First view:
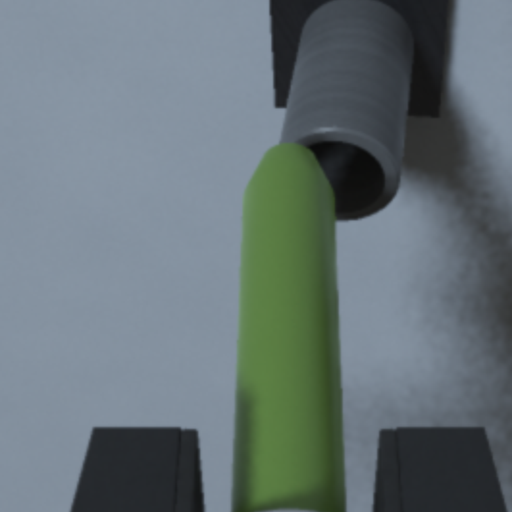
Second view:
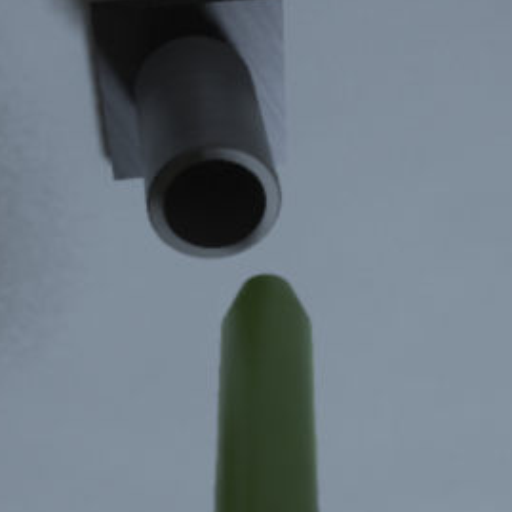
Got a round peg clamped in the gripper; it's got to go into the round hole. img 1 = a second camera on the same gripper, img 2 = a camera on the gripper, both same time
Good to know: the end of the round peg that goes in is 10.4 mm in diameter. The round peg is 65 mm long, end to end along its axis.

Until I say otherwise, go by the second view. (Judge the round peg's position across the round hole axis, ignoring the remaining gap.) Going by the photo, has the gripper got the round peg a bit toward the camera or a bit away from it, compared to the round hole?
A bit away from the camera, 8.9 mm.

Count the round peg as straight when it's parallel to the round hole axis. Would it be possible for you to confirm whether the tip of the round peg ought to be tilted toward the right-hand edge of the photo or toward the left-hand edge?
It ought to be tilted toward the left-hand edge.

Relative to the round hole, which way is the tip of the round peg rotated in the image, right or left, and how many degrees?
Right, 7.8 degrees

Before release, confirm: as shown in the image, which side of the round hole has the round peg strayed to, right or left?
Right

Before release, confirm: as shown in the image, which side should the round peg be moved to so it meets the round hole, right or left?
Left
